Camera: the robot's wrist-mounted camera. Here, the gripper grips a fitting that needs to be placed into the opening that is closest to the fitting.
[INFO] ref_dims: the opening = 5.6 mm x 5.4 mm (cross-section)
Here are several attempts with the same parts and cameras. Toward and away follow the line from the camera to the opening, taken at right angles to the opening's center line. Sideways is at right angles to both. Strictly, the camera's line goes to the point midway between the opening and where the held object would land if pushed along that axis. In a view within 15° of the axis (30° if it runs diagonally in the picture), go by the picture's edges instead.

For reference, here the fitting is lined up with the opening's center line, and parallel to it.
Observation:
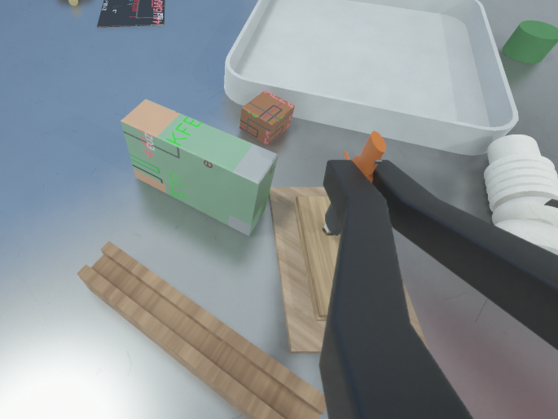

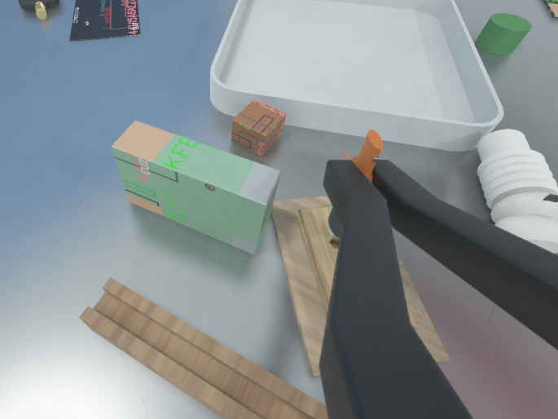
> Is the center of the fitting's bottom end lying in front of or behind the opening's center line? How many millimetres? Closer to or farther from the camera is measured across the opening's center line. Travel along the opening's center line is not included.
3 mm behind

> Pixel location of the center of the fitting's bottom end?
(333, 231)

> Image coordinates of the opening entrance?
(336, 243)

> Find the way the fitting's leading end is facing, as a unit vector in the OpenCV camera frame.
[0.04, 0.65, 0.76]

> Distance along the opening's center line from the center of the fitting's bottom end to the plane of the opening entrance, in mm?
2 mm

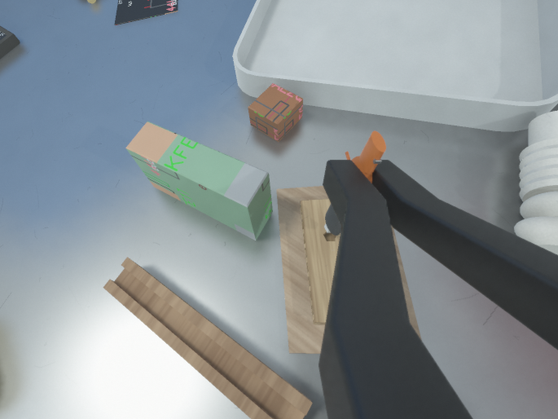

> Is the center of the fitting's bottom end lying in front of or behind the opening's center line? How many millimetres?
1 mm behind

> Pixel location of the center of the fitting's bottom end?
(329, 228)

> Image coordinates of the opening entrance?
(330, 236)

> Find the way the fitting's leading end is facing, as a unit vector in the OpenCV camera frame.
[0.00, 0.62, 0.79]

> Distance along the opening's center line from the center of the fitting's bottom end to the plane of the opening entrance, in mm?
6 mm

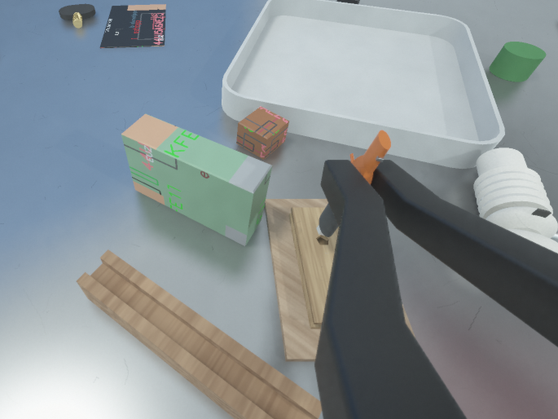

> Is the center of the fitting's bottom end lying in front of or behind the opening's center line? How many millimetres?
1 mm in front

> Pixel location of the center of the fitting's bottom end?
(321, 231)

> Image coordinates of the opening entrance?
(322, 240)

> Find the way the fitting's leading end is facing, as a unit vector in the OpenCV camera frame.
[-0.11, 0.64, 0.76]

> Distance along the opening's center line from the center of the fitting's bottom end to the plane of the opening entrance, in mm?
8 mm

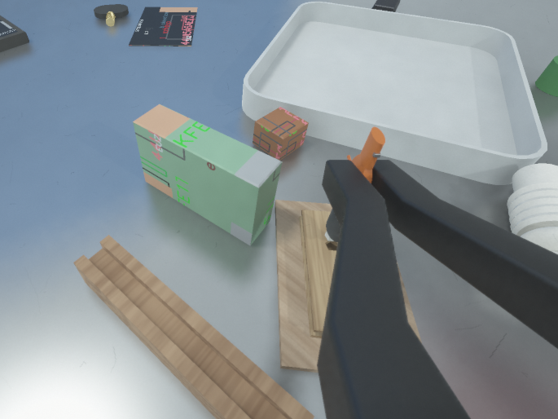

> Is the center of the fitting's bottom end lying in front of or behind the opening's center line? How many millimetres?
2 mm behind

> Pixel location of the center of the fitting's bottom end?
(330, 237)

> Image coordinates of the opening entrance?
(332, 245)

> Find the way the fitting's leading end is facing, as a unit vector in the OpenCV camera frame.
[-0.03, 0.71, 0.70]

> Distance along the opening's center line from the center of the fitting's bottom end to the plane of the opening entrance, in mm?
2 mm

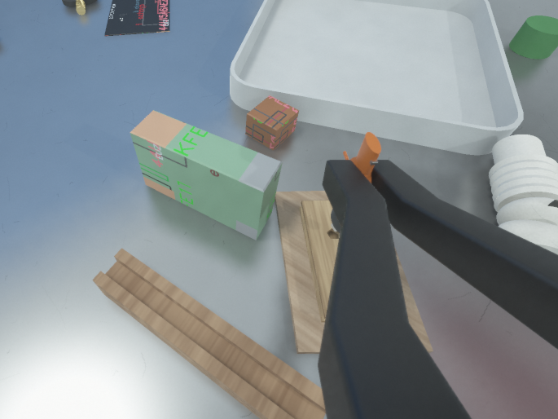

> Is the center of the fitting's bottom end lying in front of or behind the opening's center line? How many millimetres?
0 mm

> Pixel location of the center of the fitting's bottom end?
(336, 227)

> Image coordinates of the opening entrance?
(333, 234)

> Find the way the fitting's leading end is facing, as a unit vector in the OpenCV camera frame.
[0.09, 0.60, 0.80]

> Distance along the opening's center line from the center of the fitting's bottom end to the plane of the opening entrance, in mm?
6 mm

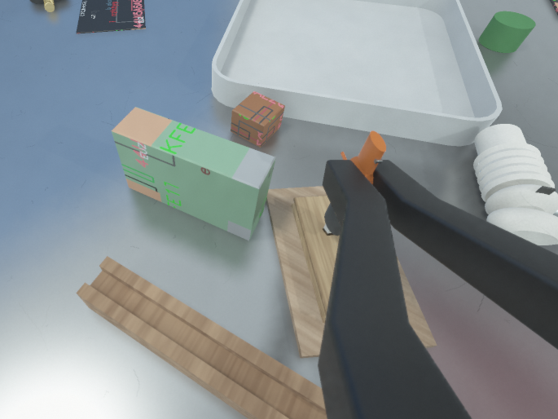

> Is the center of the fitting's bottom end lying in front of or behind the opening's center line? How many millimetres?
0 mm

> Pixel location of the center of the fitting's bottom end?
(329, 229)

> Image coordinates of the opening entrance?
(329, 230)

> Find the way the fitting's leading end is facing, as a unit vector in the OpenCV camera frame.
[0.00, 0.62, 0.78]

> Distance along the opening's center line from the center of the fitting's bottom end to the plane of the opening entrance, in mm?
1 mm

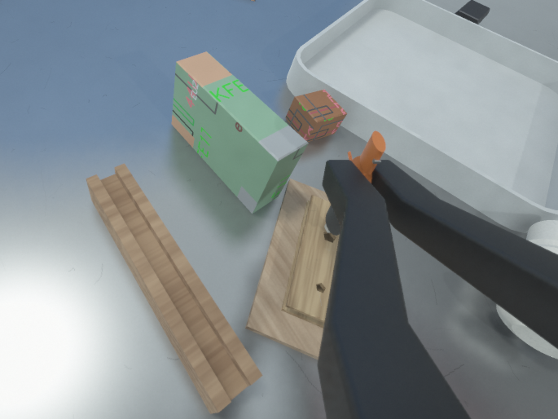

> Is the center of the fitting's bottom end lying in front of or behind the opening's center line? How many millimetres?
2 mm behind

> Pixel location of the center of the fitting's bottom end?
(330, 228)

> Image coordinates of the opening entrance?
(329, 236)

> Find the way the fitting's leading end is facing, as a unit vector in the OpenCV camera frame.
[0.00, 0.62, 0.79]

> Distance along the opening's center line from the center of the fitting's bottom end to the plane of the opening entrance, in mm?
1 mm
